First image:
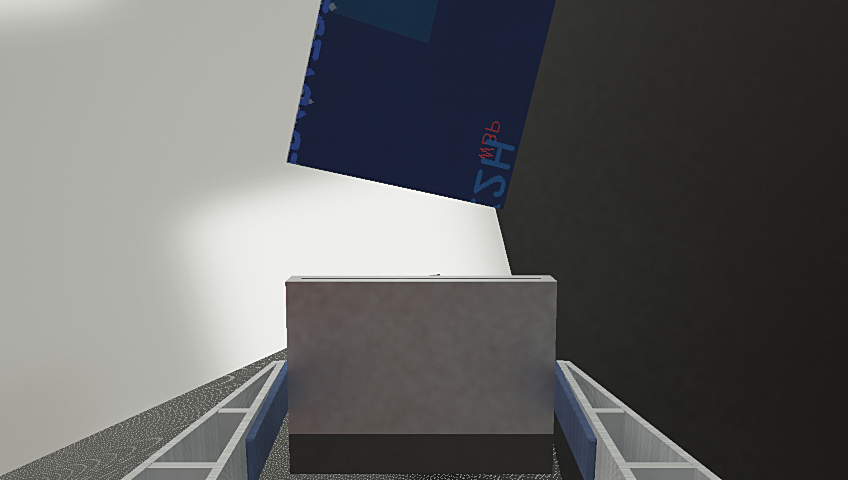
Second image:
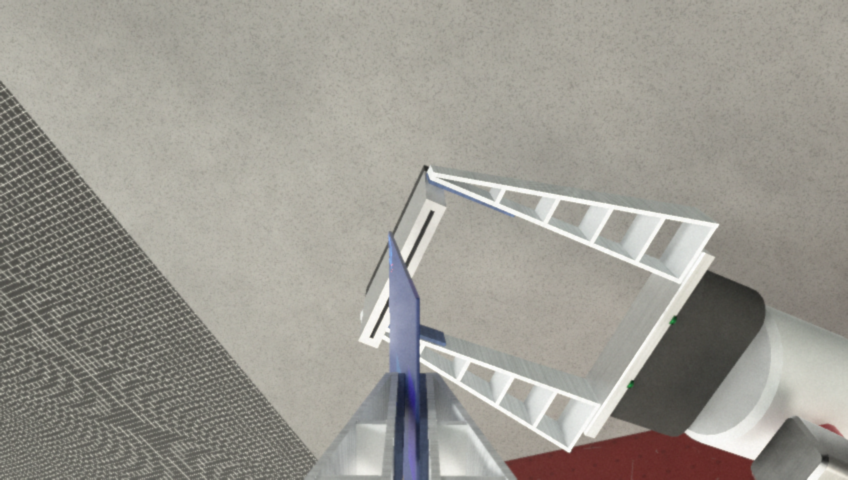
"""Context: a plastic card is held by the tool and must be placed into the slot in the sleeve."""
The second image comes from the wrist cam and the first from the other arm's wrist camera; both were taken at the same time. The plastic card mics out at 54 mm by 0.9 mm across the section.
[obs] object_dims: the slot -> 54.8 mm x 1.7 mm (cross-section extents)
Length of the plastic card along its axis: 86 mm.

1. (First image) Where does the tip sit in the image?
[402, 187]
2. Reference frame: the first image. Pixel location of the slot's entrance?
[421, 278]
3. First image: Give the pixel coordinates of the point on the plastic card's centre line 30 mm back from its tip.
[433, 56]
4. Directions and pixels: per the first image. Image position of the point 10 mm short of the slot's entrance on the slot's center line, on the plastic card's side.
[421, 234]
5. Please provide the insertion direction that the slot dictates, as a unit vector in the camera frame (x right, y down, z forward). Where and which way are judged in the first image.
[0.00, 0.99, 0.11]
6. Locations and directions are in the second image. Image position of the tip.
[390, 312]
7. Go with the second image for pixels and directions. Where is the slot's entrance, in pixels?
[400, 276]
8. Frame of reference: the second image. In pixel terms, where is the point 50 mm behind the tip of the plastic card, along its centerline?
[403, 366]
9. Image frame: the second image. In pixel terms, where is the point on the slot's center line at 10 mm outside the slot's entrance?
[400, 289]
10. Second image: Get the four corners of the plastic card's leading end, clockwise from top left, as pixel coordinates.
[388, 235], [391, 235], [392, 386], [389, 386]
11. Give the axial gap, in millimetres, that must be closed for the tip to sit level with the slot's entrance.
21 mm
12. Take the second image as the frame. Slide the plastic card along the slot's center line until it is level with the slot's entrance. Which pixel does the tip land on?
[392, 285]
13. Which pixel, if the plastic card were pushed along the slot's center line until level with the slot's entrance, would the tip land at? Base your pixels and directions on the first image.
[402, 277]
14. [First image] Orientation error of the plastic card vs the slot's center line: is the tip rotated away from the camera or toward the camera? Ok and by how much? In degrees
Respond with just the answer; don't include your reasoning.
0 degrees
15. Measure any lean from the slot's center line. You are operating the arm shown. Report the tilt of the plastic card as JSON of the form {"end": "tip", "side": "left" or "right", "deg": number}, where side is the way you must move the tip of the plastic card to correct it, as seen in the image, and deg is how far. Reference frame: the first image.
{"end": "tip", "side": "right", "deg": 13}
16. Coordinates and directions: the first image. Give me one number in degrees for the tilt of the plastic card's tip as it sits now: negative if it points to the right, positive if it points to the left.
+13°
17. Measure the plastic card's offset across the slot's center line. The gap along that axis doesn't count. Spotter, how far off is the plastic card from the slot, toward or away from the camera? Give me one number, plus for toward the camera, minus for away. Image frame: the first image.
-2 mm
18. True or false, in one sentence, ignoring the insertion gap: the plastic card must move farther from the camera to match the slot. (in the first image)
False, it must not move farther from the camera.
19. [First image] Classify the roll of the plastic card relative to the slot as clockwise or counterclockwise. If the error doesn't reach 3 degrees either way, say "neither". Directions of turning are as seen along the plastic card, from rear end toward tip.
counterclockwise
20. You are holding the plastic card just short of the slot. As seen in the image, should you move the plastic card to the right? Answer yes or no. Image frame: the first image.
Yes
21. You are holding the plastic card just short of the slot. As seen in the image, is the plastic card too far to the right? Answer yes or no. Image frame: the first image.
No
